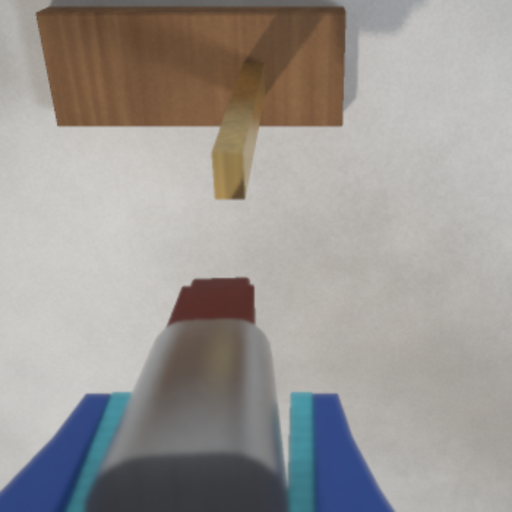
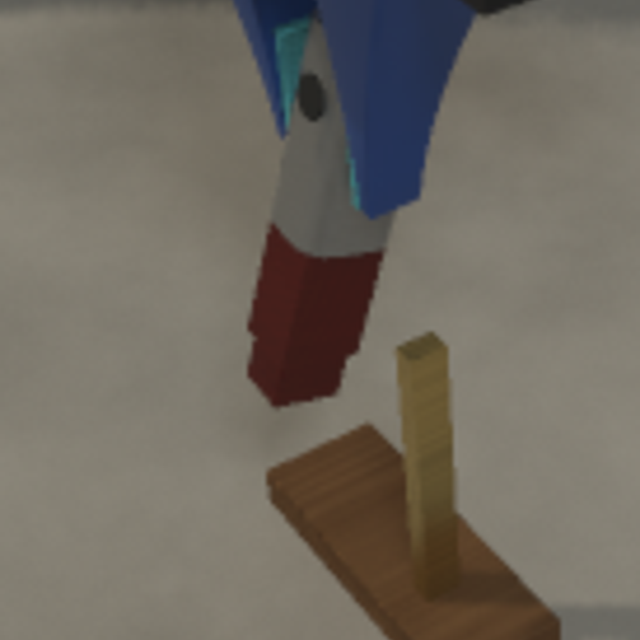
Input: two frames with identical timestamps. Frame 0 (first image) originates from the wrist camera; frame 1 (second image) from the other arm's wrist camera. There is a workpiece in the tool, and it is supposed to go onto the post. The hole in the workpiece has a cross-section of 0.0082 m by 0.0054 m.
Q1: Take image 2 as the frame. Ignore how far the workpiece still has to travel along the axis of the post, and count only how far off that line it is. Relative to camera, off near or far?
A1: Near
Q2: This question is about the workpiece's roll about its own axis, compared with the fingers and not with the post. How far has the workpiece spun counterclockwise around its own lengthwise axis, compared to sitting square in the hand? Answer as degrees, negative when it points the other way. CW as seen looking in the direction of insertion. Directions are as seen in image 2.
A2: +1
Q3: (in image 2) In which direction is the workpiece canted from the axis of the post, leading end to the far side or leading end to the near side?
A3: near side
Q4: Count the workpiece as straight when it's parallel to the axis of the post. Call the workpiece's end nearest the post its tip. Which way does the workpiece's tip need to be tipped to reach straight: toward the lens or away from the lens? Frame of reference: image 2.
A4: Away from the lens, by 4°.
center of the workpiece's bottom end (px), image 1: (222, 313)
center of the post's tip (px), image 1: (228, 176)
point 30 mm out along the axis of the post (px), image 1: (203, 270)
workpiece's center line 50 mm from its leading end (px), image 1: (203, 456)
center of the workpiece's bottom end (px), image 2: (292, 384)
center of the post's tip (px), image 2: (421, 346)
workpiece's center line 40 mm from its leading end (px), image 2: (341, 179)
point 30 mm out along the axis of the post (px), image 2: (411, 203)
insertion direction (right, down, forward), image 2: [-0.01, 0.72, 0.69]
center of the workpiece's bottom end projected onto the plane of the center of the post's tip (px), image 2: (293, 394)
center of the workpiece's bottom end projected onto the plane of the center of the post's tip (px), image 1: (223, 306)
